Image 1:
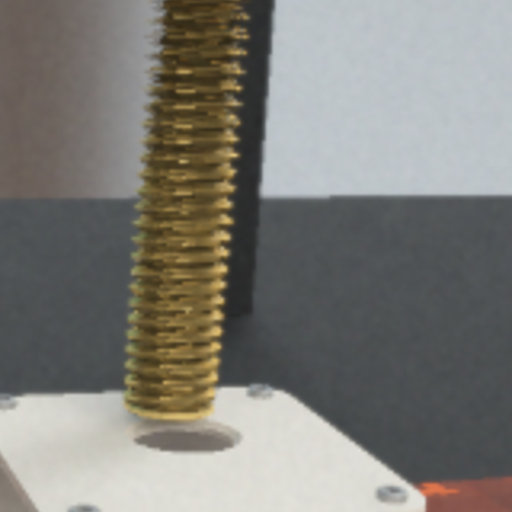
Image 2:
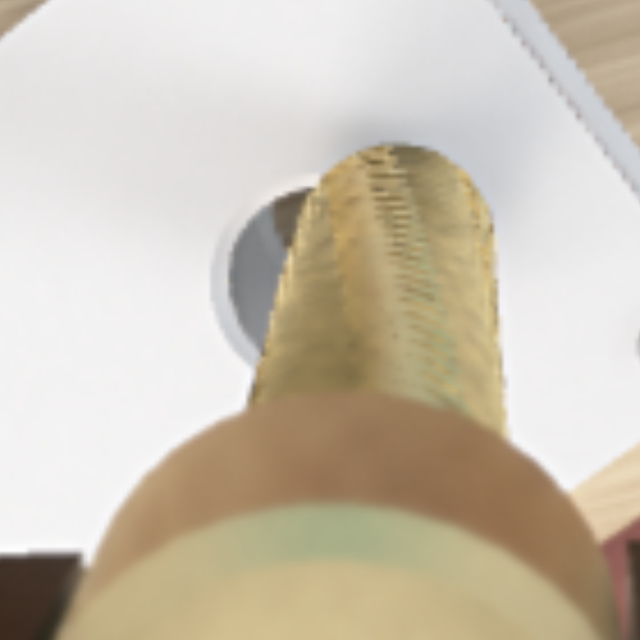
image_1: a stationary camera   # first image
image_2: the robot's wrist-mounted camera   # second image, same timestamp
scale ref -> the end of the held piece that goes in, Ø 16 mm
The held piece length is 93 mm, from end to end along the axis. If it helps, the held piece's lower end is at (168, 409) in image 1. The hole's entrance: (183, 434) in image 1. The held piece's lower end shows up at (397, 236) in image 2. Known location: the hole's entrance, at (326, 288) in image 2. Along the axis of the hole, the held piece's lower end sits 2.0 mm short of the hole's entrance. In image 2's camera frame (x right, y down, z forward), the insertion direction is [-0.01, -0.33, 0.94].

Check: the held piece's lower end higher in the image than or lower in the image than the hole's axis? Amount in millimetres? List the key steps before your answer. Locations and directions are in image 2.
Tip at (397, 236), hole at (326, 288)
Gap along the axis ≈ 2.0 mm
Pushed straight in, it lands at (398, 231)
Its miss has a component of 56.8 px up in the image
Scale that way ≈ 11.88 px/mm
Offset = 56.8 / 11.88 = 4.8 mm
=> higher, 4.8 mm
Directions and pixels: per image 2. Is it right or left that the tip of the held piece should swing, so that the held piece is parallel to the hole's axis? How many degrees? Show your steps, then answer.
Tip at (397, 236)
50 mm back along its center line: (374, 445)
If it were straight, that would be at (344, 438)
The difference has a component of 29.6 px right
At about 17.17 px/mm, that's 29.6 / 17.17 = 1.7 mm
Its back end leans asin(1.7 / 50) = 2° that way, so its tip points left
=> right, 2°
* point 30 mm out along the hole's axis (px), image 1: (194, 250)
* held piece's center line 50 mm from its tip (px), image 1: (191, 99)
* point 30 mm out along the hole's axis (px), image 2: (285, 400)
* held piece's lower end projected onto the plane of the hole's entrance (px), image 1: (167, 420)
